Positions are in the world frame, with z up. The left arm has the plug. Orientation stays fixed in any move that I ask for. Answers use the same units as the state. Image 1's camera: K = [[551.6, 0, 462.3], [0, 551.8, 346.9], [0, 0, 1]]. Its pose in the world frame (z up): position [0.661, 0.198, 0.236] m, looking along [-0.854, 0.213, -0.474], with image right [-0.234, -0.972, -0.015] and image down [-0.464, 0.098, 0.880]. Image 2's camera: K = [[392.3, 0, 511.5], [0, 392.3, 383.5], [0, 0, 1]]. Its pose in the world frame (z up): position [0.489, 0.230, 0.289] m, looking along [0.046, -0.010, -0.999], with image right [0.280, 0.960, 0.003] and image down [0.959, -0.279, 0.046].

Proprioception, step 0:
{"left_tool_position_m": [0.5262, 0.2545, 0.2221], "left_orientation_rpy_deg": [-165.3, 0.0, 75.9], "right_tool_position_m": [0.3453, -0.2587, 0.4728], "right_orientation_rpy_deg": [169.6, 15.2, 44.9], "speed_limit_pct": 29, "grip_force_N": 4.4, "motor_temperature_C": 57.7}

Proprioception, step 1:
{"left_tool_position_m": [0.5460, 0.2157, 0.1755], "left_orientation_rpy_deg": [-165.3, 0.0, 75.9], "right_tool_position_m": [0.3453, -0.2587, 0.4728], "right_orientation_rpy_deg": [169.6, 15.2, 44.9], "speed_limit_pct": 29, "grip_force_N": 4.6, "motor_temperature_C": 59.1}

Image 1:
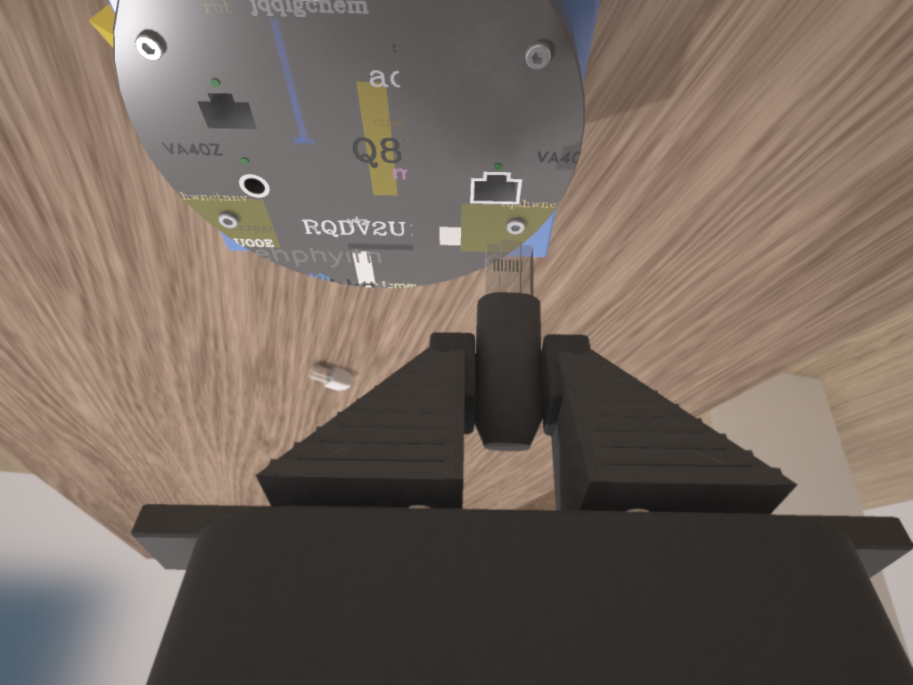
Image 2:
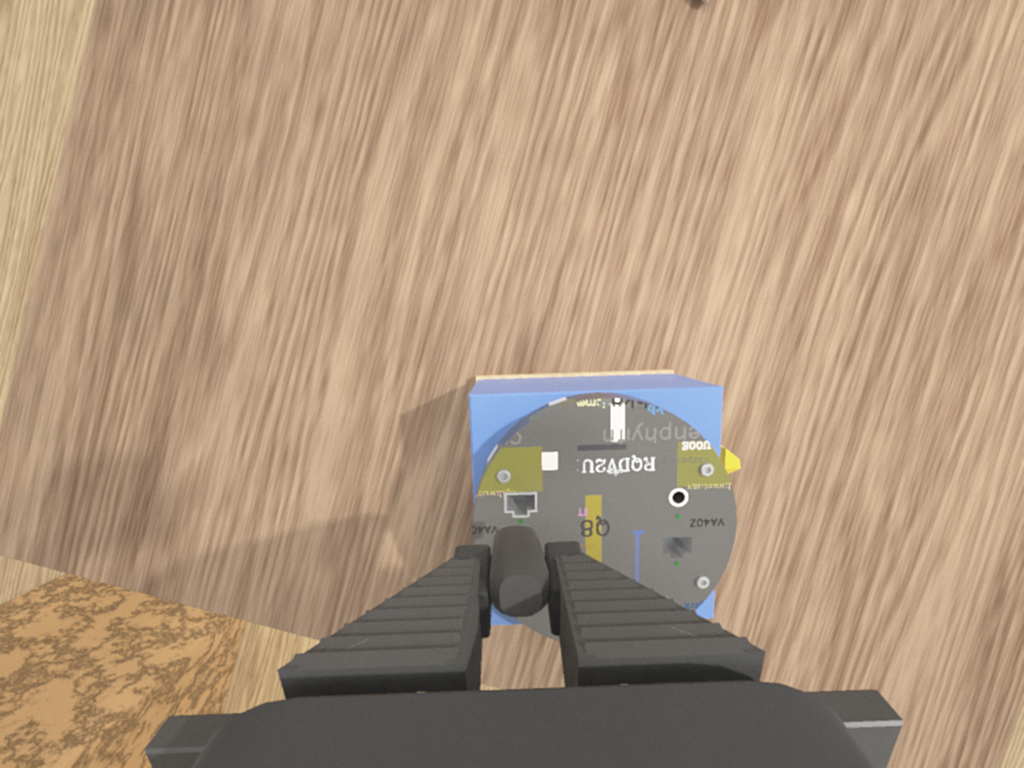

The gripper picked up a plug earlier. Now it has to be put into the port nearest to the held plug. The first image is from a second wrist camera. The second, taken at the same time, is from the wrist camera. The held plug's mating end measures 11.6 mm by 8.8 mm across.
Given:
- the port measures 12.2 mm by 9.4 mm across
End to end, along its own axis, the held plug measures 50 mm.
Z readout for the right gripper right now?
0.4728 m
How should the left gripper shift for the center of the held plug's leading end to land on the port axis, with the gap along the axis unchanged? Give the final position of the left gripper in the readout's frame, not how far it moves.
[0.5455, 0.2188, 0.1756]
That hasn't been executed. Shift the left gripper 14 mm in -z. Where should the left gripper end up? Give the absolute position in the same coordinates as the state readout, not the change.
[0.5460, 0.2157, 0.1615]
